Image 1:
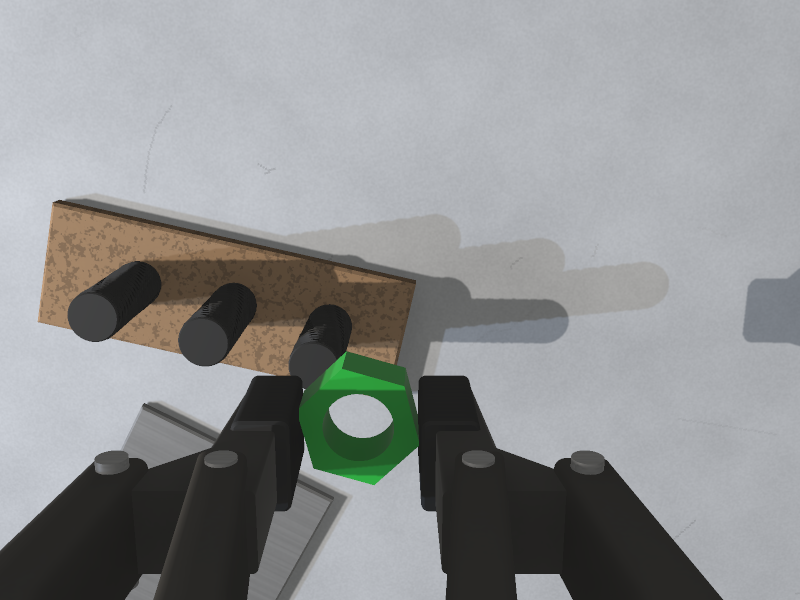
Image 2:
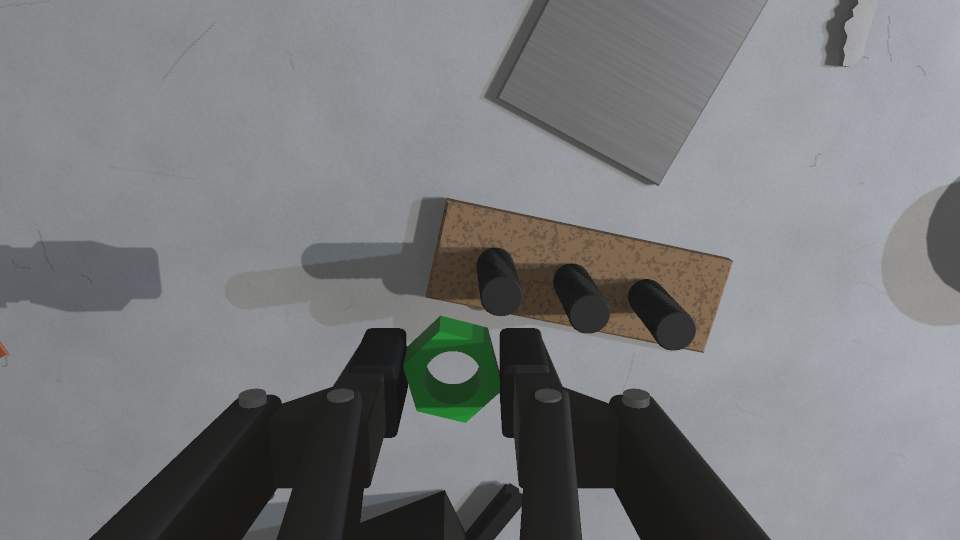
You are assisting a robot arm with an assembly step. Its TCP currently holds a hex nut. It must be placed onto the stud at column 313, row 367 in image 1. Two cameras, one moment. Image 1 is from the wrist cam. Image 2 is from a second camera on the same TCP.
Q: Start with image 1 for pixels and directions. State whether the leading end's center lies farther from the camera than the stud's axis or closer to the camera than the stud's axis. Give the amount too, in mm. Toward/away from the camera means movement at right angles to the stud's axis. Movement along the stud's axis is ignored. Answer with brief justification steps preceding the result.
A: Image 1: leading end at [362, 406], stud at [313, 367]
Image 2: leading end at [453, 359], stud at [501, 296]
Let g be the gap along the axis, d the offset away from image 1's camera, and s the offset to the right in image 1
s ≈ 11.6 mm
In image 1 it looks 3.6 mm out along the axis: 0.35 g + 0.93 d - 0.08 s = 3.6
In image 2 it looks 11.7 mm out along the axis: 0.31 g - 0.84 d - 0.45 s = 11.7
Solving: g = 33.6 mm, d = -7.8 mm
Answer: closer, 7.8 mm
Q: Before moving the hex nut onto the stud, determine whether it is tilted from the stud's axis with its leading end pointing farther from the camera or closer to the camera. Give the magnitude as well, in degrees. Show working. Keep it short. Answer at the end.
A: Leading end at [362, 406]
10 mm back along its center line: [358, 427]
If it were straight, that would be at [358, 427]
The difference has a component of 0.4 px closer to the camera
At about 5.37 px/mm, that's 0.4 / 5.37 = 0.1 mm
Its back end leans asin(0.1 / 10) = 1° that way, so its leading end points farther from the camera
Answer: farther, 1°
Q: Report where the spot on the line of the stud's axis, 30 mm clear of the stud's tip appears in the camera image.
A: [293, 418]
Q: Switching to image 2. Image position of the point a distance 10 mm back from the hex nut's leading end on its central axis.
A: [452, 377]
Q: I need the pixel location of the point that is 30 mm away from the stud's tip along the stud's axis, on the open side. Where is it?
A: [510, 336]
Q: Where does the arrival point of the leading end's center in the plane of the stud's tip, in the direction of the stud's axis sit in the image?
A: [453, 311]
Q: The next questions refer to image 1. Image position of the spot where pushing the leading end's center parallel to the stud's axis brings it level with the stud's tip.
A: [373, 350]
